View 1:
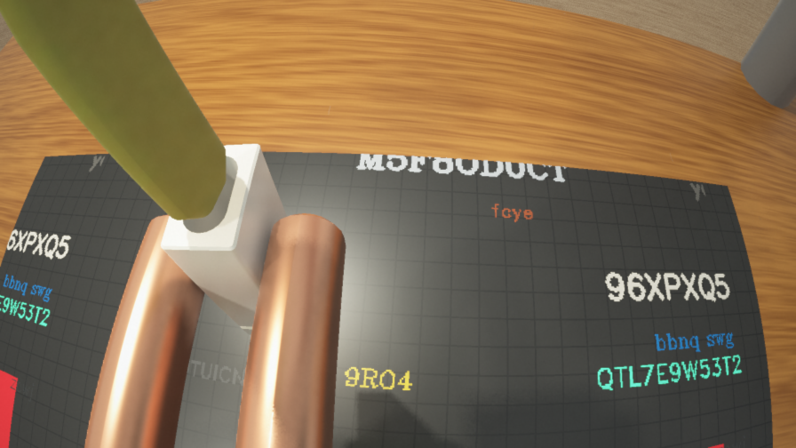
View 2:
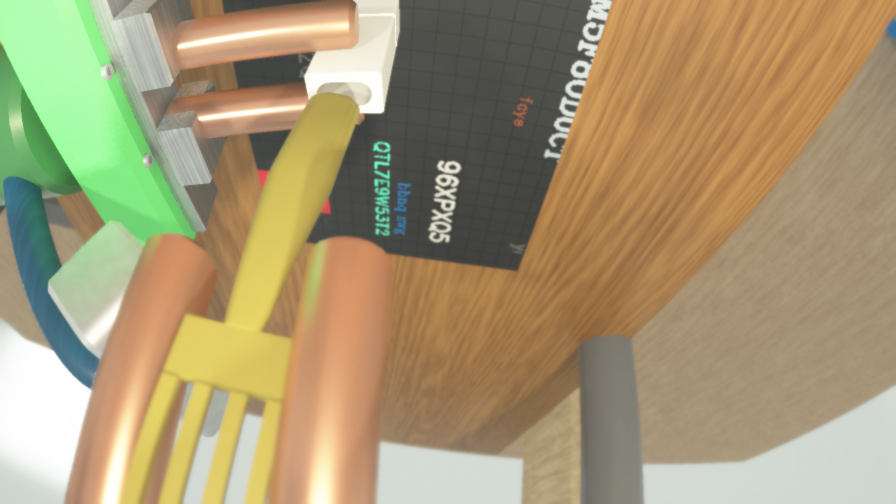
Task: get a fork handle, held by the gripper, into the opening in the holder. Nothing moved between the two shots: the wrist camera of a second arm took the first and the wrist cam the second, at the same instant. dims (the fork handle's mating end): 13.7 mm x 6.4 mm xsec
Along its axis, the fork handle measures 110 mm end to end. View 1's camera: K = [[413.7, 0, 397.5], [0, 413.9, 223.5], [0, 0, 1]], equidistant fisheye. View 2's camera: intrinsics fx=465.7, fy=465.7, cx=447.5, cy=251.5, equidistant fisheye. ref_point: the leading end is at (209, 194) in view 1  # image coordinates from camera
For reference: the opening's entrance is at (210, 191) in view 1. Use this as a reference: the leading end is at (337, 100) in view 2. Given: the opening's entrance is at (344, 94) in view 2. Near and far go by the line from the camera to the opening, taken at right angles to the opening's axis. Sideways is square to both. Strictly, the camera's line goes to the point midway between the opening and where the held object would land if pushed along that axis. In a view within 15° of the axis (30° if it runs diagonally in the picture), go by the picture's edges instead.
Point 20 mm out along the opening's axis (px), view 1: (157, 96)
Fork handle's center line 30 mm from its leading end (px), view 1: (93, 40)
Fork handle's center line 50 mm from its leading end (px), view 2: (279, 230)
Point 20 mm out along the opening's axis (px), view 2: (329, 141)
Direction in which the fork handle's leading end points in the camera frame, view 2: [0.03, -0.72, 0.70]
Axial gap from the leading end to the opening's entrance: 1.4 mm
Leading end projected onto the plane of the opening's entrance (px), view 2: (338, 97)
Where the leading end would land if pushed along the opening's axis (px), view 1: (212, 200)

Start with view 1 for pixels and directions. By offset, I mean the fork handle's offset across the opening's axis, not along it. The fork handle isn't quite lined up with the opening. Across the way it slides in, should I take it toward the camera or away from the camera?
away

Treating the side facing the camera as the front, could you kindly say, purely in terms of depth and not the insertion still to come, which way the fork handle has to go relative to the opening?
Toward the back

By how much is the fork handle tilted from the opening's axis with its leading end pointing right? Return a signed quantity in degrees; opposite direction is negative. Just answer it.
7

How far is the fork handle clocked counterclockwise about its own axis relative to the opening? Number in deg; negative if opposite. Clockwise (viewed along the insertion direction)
-13

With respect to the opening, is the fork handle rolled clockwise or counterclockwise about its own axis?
Clockwise

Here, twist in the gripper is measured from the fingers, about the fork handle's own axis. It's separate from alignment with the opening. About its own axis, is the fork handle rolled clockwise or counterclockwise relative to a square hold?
Clockwise

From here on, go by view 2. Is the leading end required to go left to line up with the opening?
No

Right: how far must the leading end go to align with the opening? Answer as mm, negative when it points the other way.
1.2
